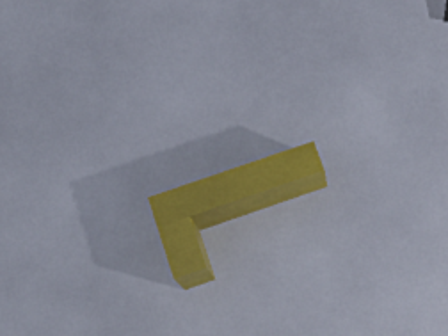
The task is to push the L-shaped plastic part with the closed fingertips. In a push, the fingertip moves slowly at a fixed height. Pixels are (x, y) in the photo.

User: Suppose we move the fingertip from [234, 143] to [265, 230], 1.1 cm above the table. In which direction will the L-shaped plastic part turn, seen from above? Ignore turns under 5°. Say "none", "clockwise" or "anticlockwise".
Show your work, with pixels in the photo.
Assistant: In the photo, it goes mostly down.
The center of mass is at [227, 206].
The push's line passes right of the center of mass.
Pushing down, right of the center of mass, turns it clockwise.
Answer: clockwise
